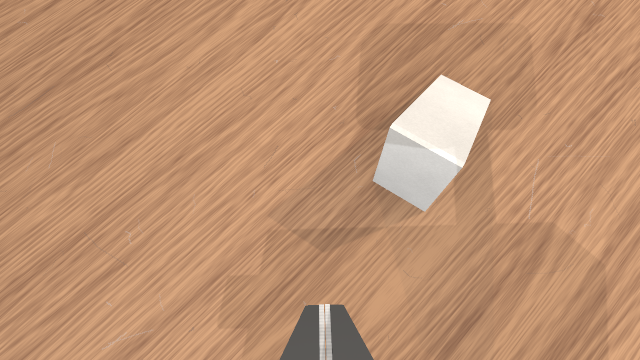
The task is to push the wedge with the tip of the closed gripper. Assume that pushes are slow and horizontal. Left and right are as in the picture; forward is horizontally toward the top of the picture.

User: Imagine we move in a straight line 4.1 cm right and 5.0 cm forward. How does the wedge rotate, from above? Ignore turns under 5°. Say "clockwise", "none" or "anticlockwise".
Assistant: anticlockwise

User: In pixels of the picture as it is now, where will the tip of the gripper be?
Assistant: [449, 147]

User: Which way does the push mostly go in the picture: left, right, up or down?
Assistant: up
